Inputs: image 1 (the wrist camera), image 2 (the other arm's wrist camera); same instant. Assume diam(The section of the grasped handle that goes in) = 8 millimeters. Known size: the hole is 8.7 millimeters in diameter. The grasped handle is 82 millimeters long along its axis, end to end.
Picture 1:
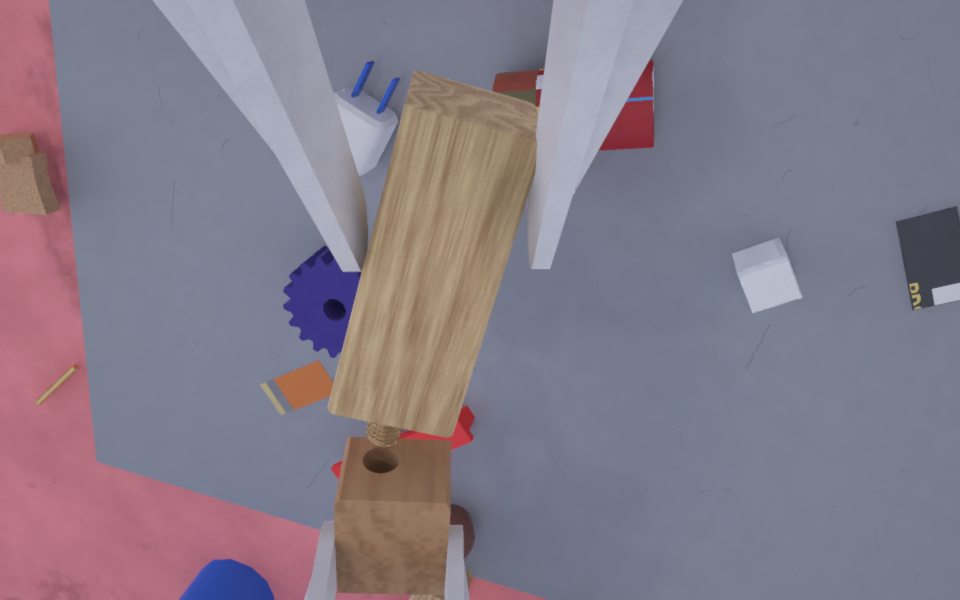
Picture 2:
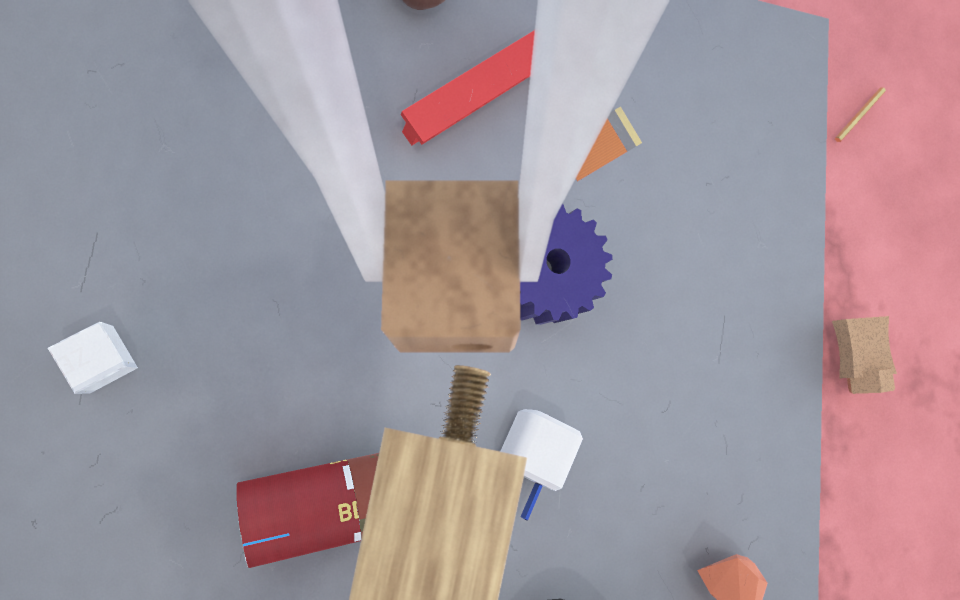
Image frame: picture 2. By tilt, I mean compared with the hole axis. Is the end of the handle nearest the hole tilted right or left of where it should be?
right

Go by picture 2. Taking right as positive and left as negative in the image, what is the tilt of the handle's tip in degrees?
12°

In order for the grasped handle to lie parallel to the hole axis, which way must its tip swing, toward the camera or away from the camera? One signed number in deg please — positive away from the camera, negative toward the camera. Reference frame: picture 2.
0

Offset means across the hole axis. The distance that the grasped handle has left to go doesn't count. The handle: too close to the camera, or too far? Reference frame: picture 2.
Too far
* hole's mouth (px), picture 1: (381, 459)
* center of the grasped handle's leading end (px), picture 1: (382, 435)
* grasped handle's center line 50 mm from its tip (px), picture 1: (433, 254)
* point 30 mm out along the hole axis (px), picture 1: (381, 356)
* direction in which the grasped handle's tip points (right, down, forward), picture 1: [-0.27, 0.83, 0.49]
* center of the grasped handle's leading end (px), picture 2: (472, 369)
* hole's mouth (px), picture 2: (471, 347)
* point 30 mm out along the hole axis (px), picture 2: (471, 500)
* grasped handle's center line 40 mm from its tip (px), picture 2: (430, 570)
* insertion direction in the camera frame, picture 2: [0.00, -0.98, 0.21]
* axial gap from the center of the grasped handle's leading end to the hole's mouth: 4 mm
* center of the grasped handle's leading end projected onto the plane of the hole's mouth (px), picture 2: (472, 349)
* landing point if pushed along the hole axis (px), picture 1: (382, 448)
